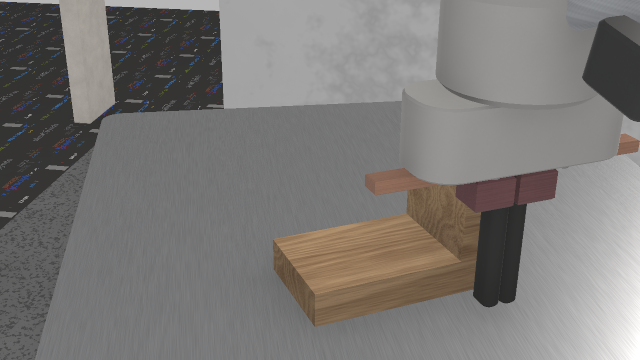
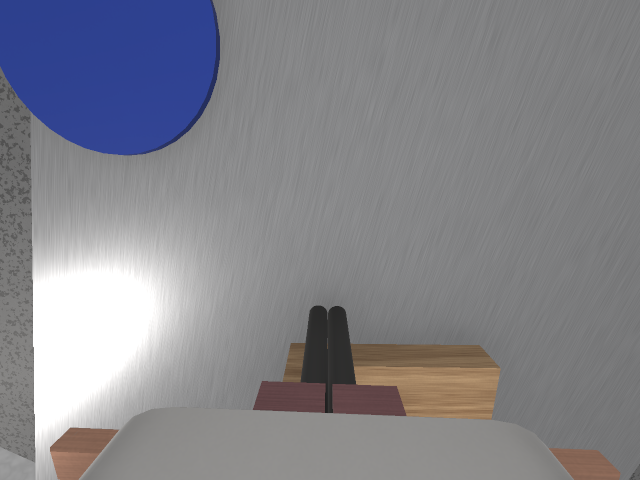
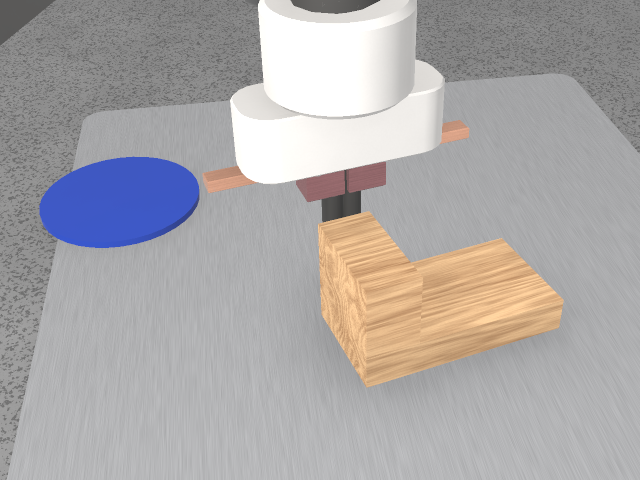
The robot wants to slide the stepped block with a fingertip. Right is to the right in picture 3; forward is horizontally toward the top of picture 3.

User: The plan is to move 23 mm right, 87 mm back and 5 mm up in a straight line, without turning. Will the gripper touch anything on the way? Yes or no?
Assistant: Yes
